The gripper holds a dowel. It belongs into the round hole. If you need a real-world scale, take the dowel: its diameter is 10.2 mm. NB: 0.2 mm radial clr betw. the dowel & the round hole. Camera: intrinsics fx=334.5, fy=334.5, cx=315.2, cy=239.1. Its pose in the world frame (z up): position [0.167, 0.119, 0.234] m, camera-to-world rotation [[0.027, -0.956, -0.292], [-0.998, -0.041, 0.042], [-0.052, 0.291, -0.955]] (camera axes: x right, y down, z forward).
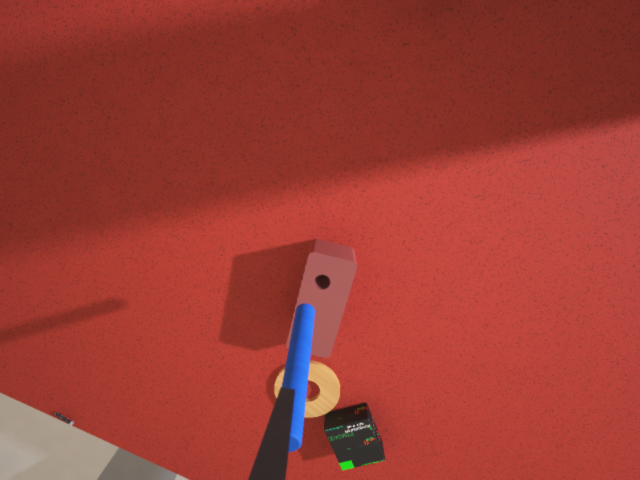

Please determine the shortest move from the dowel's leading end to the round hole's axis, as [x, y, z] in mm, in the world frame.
[-2.7, -7.7, 0.0]
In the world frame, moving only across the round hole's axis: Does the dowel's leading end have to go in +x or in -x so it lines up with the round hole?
-x
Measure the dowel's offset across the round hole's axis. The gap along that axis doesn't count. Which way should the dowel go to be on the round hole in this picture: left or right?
right
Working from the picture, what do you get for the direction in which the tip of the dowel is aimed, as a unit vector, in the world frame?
[0.14, 0.00, -0.99]
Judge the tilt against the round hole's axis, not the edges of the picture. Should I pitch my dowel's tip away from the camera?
Yes.
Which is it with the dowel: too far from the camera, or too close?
Too close to the camera, 2.1 mm.
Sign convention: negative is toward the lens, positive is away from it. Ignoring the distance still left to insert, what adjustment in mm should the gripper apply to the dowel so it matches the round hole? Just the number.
2.1
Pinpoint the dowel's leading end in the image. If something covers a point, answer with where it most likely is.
[305, 310]
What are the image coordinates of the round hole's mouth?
[322, 282]
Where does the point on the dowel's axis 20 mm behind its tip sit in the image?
[301, 336]
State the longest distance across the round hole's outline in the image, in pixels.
16
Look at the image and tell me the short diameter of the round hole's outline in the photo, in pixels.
15
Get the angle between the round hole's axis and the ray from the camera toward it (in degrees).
24
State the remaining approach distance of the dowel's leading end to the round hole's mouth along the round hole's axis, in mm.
43.8 mm
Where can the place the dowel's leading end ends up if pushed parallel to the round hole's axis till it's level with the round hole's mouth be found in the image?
[310, 277]
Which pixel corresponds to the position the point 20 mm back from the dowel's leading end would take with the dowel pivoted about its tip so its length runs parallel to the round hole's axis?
[301, 331]
